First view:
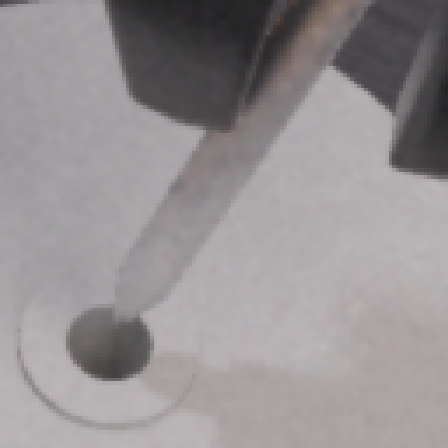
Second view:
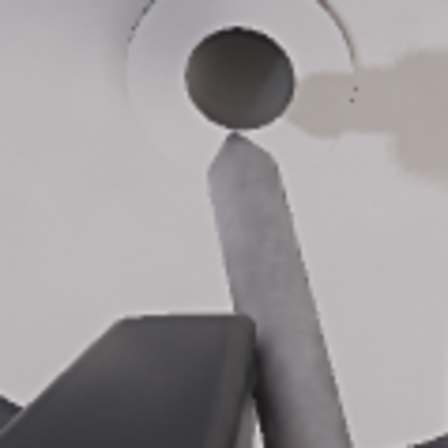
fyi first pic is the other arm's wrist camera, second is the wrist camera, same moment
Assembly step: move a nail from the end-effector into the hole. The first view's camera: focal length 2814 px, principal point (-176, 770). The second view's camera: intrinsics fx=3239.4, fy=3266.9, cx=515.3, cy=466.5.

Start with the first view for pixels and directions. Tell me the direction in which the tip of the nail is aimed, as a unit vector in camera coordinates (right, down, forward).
[-0.23, 0.34, 0.91]

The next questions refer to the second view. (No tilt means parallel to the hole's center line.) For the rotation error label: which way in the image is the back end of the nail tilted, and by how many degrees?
Right, 10°

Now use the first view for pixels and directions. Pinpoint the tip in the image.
(116, 323)

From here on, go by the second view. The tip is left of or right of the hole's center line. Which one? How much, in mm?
0.3 mm right

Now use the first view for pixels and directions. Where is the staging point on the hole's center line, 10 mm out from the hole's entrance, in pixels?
(130, 266)

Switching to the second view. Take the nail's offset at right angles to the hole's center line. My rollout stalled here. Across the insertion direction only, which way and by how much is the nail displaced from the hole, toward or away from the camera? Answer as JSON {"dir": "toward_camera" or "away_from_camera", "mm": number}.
{"dir": "away_from_camera", "mm": 1.2}

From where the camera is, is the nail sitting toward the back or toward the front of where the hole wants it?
back

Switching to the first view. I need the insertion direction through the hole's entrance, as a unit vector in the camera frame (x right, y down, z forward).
[-0.04, 0.37, 0.93]

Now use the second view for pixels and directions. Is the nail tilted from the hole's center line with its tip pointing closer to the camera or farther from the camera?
farther

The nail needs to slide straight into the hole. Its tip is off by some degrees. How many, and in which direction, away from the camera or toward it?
4 degrees, away from the camera.

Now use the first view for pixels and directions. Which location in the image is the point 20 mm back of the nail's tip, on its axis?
(220, 166)

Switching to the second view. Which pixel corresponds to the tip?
(233, 135)

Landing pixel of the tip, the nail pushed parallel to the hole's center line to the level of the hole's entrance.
(241, 100)

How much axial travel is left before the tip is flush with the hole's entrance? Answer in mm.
4.8 mm

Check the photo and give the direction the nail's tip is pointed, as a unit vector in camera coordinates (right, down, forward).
[-0.17, -0.47, 0.86]

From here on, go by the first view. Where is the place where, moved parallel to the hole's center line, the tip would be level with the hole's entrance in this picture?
(107, 359)

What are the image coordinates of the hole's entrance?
(109, 343)

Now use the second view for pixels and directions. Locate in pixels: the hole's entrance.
(240, 79)

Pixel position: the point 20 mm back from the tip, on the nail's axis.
(271, 293)

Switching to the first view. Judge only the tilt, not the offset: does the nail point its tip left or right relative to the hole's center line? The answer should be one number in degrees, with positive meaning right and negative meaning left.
-11

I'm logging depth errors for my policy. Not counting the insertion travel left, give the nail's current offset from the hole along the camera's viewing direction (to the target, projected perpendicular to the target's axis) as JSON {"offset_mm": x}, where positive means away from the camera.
{"offset_mm": -1.3}

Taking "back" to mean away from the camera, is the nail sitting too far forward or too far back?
too far forward
